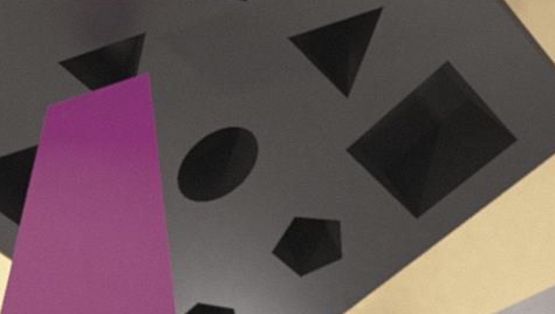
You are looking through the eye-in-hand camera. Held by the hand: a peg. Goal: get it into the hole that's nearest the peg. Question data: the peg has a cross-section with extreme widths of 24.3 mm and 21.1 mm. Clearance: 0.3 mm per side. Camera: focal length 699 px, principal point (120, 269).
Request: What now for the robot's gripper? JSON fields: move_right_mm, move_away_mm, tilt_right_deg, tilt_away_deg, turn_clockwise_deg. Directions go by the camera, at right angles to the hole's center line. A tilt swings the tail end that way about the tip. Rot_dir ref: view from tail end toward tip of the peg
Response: {"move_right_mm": 0.1, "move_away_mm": -0.2, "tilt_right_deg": 0, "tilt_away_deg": 0, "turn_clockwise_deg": 0}
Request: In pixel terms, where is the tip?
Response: (107, 117)
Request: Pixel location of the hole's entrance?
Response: (110, 72)
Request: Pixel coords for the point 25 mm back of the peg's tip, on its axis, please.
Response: (106, 163)
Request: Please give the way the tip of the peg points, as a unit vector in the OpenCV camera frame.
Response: [0.00, -0.55, 0.83]
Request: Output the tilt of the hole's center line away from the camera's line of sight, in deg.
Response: 18
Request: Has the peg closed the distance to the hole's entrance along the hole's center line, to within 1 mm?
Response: No
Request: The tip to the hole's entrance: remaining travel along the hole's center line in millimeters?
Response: 32.2 mm
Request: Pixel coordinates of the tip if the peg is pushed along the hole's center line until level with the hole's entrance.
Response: (109, 73)
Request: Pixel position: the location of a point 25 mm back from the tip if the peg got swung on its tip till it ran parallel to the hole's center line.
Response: (105, 163)
